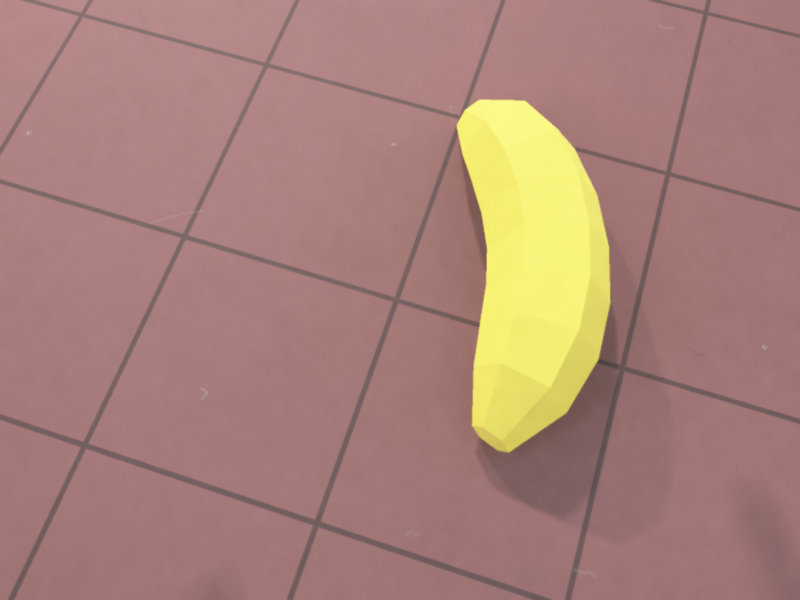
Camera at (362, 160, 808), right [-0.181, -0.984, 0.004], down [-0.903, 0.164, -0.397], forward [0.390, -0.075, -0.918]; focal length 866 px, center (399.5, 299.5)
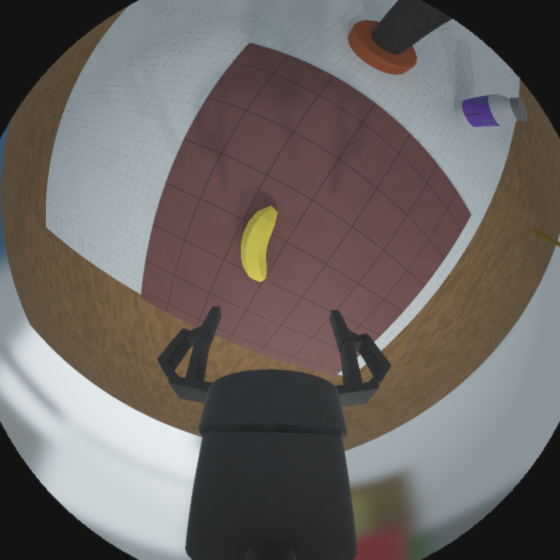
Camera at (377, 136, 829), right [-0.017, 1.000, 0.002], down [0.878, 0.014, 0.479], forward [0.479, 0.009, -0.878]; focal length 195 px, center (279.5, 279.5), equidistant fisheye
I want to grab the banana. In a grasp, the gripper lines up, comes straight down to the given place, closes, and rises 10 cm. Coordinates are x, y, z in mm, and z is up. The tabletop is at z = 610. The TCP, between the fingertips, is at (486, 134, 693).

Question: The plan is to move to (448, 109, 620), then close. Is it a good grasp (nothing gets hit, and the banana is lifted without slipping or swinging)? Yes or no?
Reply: Yes

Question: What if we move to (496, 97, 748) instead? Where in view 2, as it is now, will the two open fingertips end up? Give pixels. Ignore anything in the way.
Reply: (164, 360) and (292, 372)

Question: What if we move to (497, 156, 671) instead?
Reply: (248, 307) and (344, 309)
